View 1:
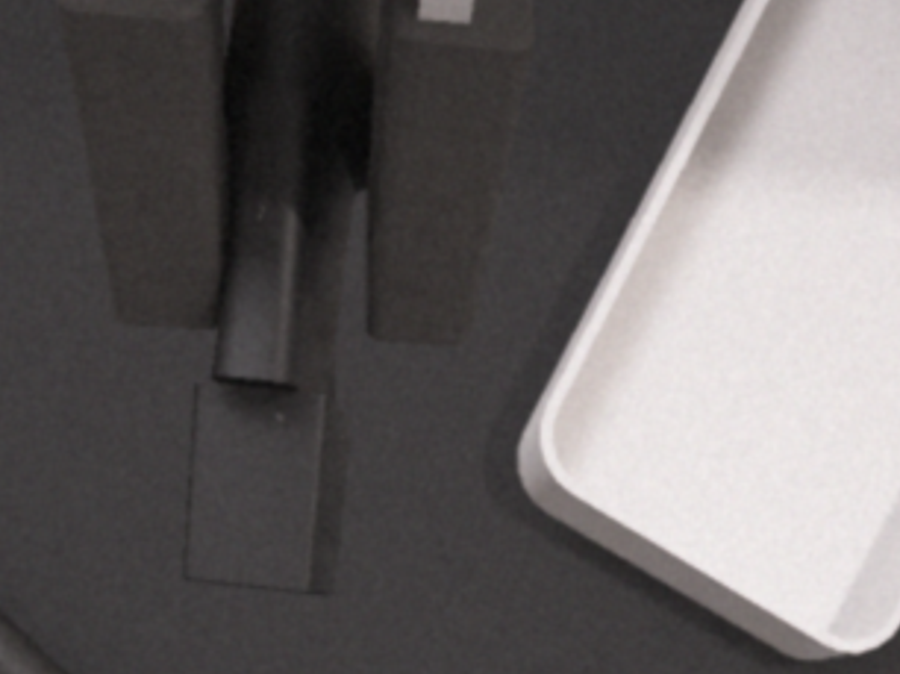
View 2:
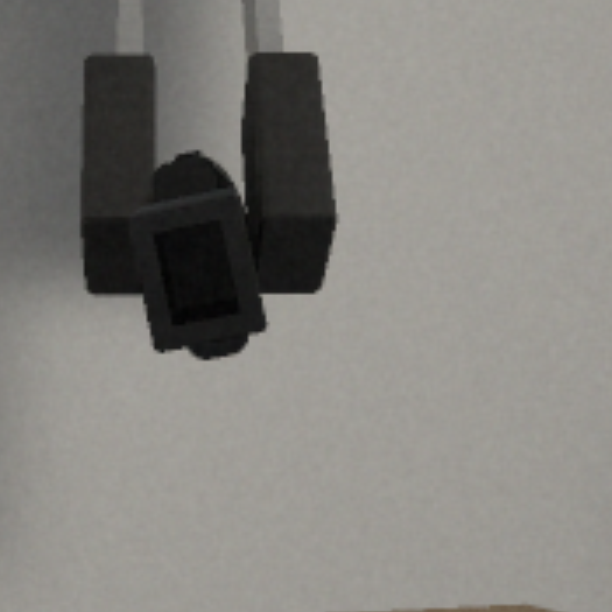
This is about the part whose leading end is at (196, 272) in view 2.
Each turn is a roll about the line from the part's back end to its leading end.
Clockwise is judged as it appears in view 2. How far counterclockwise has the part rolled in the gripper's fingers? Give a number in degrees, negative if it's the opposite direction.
12

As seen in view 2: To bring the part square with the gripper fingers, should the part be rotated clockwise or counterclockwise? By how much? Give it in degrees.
Clockwise, 12 degrees

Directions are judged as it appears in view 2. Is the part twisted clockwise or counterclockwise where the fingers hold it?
Counterclockwise
